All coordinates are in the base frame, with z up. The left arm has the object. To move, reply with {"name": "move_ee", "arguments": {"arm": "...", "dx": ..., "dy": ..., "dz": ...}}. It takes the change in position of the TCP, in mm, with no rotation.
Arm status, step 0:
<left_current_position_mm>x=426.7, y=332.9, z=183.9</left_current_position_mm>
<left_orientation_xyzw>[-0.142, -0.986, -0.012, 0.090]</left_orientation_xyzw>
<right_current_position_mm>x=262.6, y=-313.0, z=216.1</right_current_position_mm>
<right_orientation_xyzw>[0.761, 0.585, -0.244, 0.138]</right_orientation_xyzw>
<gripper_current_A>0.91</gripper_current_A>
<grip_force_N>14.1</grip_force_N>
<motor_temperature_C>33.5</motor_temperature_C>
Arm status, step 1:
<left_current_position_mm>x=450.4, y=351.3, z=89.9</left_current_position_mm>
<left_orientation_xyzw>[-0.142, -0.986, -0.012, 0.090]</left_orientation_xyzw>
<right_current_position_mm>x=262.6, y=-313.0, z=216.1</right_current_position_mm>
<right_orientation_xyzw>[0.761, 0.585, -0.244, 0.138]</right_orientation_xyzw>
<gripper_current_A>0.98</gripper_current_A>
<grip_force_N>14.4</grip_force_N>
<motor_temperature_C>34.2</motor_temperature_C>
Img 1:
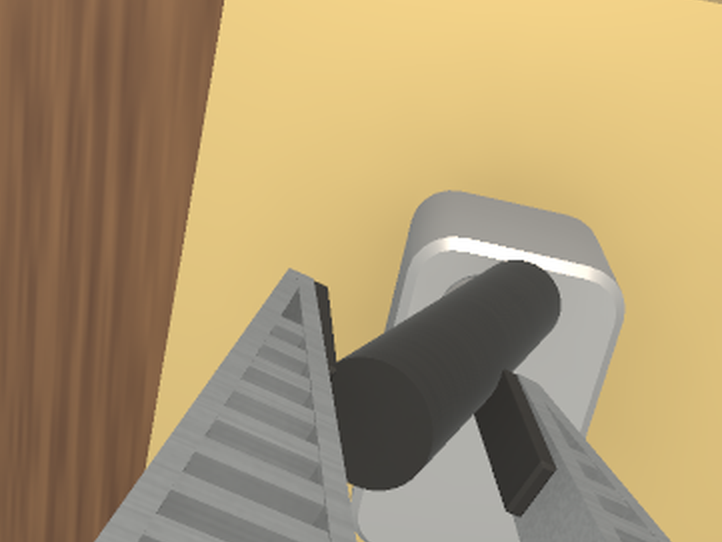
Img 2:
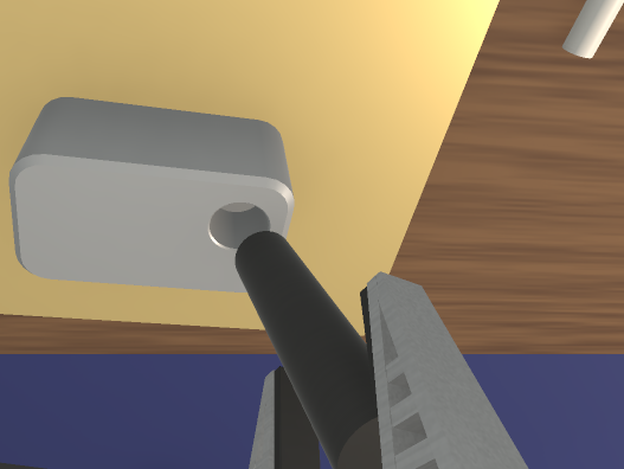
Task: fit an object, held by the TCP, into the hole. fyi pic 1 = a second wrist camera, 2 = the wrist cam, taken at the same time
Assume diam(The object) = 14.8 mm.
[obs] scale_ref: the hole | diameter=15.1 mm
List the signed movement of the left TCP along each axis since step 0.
x=23.7, y=18.4, z=-94.0

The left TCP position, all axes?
x=450.4, y=351.3, z=89.9

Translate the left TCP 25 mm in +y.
{"name": "move_ee", "arguments": {"arm": "left", "dx": 0.0, "dy": 25.0, "dz": 0.0}}
